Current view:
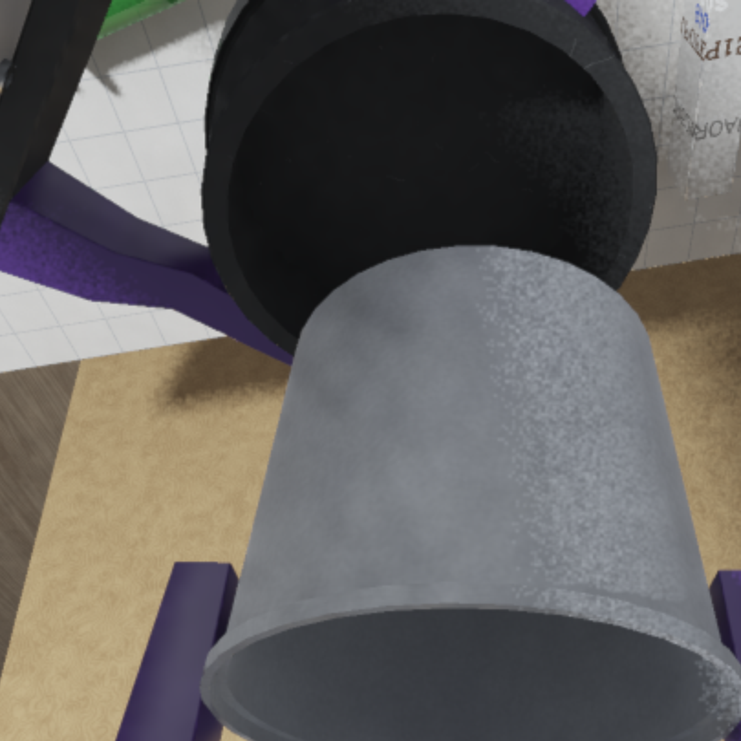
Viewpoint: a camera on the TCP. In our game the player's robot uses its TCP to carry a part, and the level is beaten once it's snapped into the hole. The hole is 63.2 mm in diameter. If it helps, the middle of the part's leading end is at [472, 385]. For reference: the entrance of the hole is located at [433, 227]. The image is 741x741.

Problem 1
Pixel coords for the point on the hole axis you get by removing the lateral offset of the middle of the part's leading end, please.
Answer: [448, 306]
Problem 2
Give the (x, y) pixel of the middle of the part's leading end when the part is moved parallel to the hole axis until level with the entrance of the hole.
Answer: [456, 305]
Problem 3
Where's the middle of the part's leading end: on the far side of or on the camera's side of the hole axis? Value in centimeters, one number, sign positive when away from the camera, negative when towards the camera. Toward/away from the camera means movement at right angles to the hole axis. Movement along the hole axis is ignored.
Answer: 1.6
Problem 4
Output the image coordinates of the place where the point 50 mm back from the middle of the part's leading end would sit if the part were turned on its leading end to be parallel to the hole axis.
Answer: [530, 689]
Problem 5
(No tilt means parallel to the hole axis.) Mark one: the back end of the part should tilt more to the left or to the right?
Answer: right
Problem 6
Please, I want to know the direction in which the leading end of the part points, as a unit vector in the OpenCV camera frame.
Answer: [0.04, -0.80, 0.60]
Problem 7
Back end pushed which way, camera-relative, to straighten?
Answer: Toward the camera.
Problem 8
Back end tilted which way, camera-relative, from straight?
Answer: Away from the camera.
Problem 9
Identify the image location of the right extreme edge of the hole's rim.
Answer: [633, 187]
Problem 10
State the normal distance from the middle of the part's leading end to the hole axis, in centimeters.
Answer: 1.6 cm
